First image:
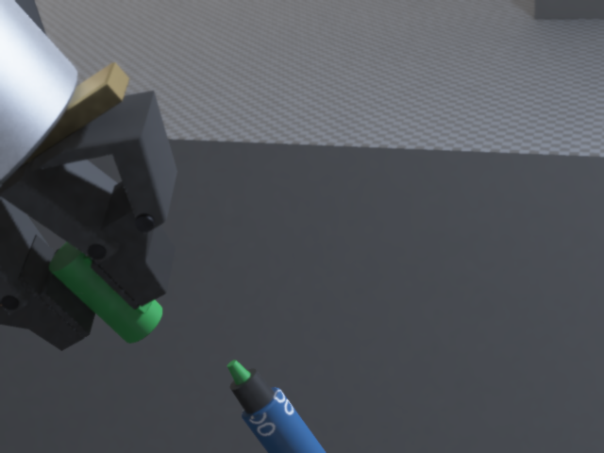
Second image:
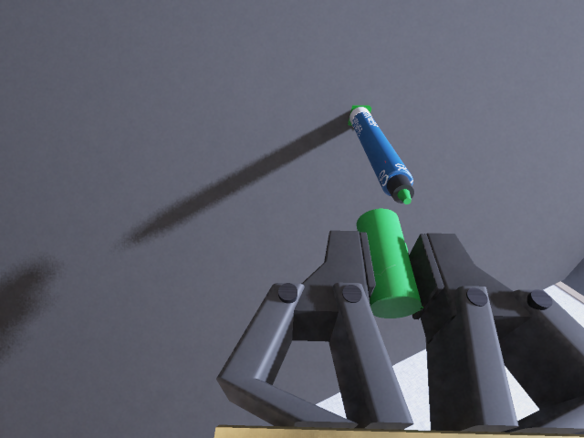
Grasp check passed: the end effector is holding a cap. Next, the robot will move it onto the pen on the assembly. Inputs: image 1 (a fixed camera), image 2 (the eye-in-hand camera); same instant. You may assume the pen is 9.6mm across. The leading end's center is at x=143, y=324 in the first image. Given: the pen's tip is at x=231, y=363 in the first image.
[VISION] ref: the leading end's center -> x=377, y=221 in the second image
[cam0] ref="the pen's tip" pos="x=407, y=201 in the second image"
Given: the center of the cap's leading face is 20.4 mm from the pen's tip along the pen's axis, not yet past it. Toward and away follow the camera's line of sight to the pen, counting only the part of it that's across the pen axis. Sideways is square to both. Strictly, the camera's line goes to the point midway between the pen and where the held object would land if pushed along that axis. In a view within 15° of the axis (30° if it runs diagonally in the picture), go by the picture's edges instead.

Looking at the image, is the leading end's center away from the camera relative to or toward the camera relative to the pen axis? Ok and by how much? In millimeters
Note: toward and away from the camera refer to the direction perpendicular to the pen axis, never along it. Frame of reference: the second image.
toward, 12.2 mm
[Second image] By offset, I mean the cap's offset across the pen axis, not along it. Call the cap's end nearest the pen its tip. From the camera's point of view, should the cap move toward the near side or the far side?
Toward the far side.
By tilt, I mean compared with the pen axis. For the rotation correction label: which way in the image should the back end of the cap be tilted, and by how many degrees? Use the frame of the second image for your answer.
Right, 7.7°
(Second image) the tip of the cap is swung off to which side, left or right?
right
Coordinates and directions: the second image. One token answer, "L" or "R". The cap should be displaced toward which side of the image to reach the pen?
R
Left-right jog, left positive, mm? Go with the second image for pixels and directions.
-12.5 mm
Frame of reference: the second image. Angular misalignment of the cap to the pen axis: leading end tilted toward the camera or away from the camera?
toward
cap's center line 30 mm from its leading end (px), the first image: x=70, y=252
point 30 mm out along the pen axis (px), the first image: x=167, y=276
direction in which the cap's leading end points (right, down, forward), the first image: [0.56, 0.67, 0.48]
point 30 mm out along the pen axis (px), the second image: x=435, y=250
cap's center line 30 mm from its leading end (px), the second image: x=394, y=306
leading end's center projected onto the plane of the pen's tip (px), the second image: x=365, y=191
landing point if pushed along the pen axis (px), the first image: x=186, y=380
